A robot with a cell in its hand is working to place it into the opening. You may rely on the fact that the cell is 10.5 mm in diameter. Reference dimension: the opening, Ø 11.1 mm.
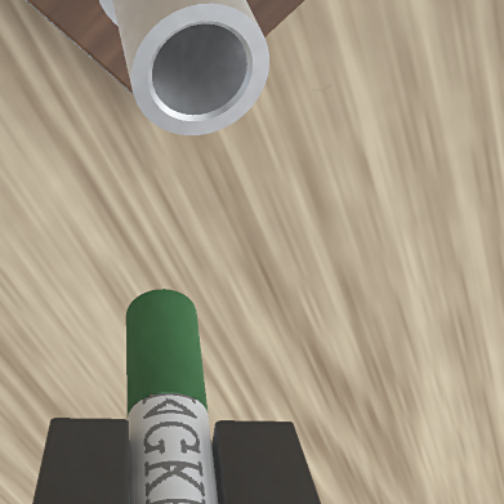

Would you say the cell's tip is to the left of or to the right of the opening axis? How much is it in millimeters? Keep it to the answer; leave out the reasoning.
Left, 12.4 mm

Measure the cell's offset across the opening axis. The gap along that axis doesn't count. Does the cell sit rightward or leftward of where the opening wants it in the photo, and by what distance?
Leftward, 12.4 mm

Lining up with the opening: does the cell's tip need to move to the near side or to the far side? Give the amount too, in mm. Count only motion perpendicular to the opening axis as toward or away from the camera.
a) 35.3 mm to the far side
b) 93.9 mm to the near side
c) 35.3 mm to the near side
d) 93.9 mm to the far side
c

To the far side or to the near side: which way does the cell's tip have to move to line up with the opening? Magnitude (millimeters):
Near side, 35.3 mm

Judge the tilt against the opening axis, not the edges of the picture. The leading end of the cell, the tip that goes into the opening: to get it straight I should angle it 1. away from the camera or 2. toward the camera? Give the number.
2

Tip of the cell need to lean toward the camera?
Yes

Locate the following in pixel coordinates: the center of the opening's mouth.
(200, 73)

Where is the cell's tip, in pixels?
(161, 314)

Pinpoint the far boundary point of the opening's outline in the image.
(208, 115)

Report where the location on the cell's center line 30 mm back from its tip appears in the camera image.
(171, 477)

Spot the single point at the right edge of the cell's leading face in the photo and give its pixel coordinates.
(194, 308)

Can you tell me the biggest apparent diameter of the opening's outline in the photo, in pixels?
100 px

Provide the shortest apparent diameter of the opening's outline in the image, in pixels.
86 px

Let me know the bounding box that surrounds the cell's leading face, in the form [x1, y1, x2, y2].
[127, 288, 195, 339]

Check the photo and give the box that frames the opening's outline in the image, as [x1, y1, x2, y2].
[152, 26, 248, 117]

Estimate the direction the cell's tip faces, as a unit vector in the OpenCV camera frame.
[0.01, -0.69, 0.73]

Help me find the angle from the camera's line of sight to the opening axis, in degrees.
29 degrees

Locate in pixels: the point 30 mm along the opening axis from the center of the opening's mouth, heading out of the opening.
(257, 234)

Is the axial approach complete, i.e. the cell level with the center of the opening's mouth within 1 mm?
Yes

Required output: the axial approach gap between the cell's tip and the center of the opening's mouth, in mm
0.7 mm

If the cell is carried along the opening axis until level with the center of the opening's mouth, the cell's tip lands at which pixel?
(160, 311)
